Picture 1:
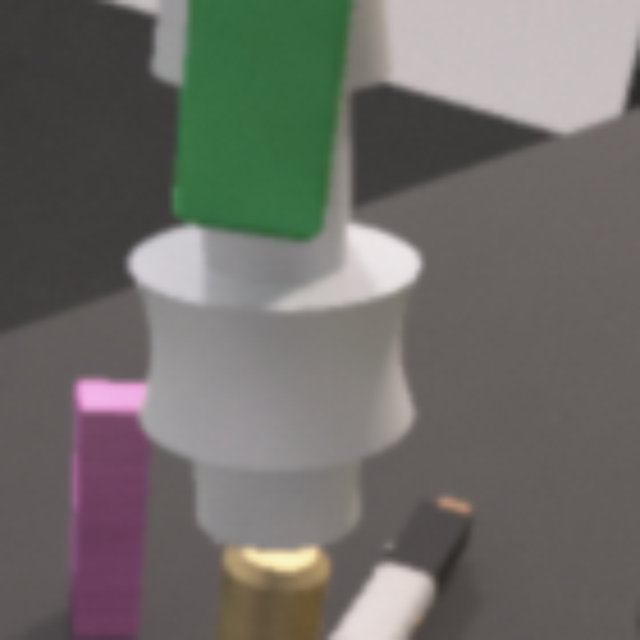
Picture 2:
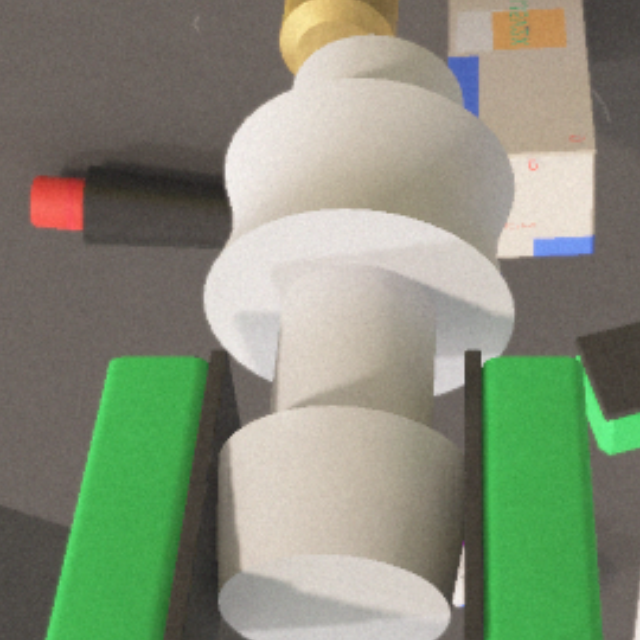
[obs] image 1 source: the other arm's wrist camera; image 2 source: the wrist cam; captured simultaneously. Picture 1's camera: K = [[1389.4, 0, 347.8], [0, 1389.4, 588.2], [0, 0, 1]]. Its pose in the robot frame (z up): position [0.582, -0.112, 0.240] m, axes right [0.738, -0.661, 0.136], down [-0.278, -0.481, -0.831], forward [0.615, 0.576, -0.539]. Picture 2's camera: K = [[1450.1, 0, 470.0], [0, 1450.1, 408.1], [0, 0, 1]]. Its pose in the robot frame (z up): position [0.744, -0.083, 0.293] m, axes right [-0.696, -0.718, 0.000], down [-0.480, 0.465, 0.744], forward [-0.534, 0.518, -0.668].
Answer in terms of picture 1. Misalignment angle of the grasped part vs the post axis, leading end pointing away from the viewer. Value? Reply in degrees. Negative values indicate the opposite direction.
-1

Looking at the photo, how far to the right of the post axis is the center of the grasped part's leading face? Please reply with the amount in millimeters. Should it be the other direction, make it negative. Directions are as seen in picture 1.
-0.6

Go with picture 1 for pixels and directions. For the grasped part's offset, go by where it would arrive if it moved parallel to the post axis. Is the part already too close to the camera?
Yes

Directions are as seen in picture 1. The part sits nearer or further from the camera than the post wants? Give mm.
Nearer, 5.1 mm.

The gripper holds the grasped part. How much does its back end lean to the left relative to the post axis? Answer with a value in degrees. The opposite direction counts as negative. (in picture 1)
7

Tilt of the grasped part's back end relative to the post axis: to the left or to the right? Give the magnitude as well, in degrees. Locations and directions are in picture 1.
7 degrees left
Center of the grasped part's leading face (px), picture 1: [278, 514]
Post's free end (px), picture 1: [278, 548]
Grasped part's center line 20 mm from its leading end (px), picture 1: [276, 358]
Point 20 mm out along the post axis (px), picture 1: [297, 405]
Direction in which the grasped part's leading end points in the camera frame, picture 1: [-0.02, 0.85, 0.52]
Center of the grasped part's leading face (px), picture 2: [378, 99]
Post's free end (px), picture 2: [337, 56]
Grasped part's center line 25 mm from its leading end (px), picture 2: [363, 267]
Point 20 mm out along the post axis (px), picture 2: [325, 164]
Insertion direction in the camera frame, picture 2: [0.00, -0.74, 0.67]
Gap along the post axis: 7.8 mm
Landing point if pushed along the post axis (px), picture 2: [380, 59]
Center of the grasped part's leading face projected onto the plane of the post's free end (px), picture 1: [271, 569]
